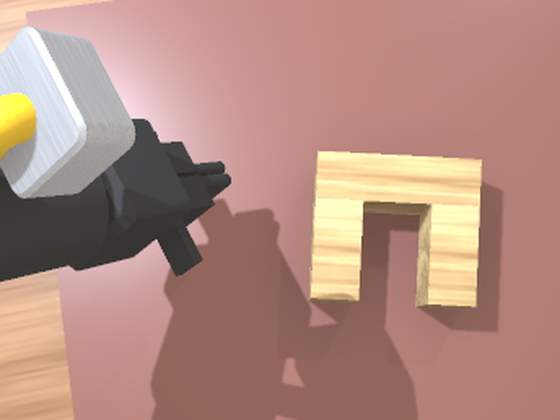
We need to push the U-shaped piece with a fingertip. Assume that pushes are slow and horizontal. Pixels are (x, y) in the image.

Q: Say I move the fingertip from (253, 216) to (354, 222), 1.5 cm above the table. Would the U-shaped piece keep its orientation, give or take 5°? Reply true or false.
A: true
